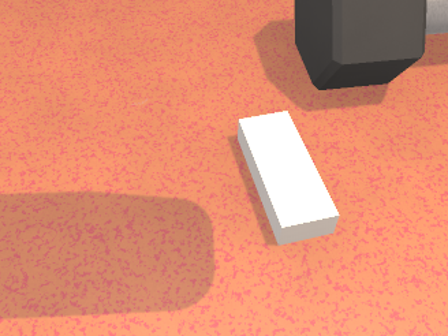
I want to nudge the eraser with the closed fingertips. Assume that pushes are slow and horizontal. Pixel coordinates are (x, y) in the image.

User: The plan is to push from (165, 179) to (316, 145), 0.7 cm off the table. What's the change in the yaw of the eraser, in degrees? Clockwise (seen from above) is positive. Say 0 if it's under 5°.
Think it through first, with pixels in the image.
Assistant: In the image, it goes mostly right.
The center of mass is at (283, 172).
The push's line passes above the center of mass.
Pushing right, above the center of mass, turns it clockwise.
Answer: 42
